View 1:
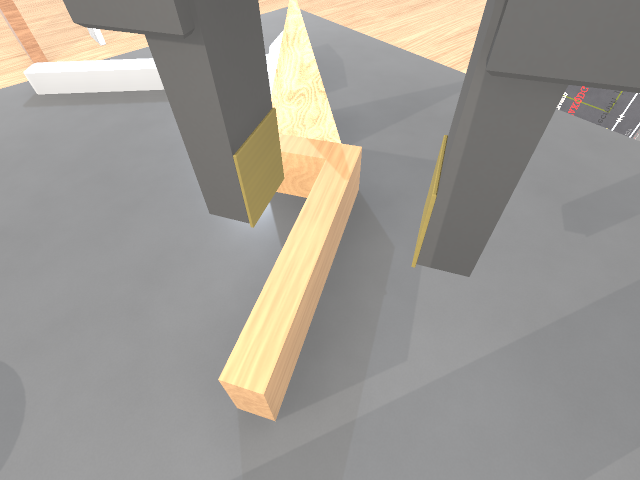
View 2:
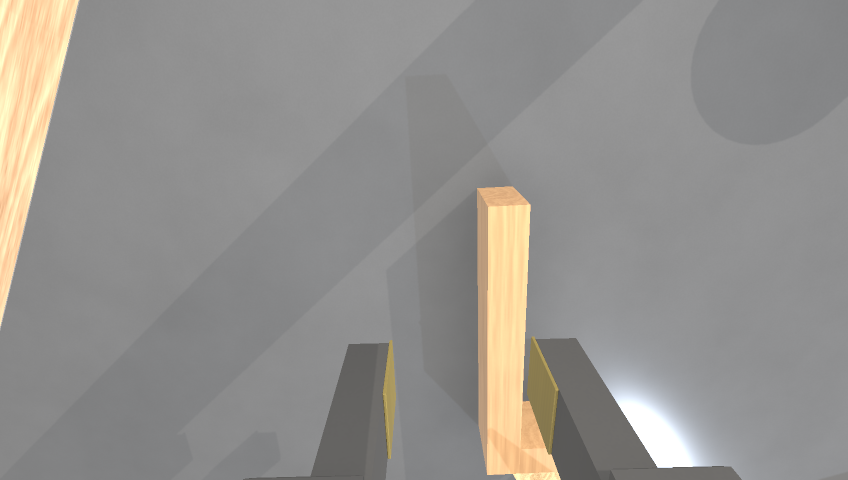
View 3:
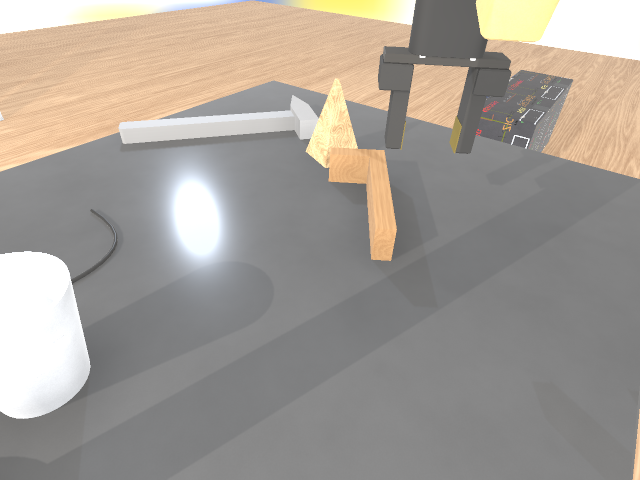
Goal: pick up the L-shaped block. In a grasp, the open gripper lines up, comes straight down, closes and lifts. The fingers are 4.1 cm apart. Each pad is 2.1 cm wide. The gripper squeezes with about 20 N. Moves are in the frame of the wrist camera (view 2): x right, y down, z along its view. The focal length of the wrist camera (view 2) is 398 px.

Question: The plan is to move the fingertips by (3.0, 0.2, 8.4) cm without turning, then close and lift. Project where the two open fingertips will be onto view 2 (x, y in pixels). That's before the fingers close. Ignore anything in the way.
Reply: (464, 320) and (544, 317)

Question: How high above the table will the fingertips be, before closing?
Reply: 1.8 cm

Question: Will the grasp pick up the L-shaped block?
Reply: Yes.
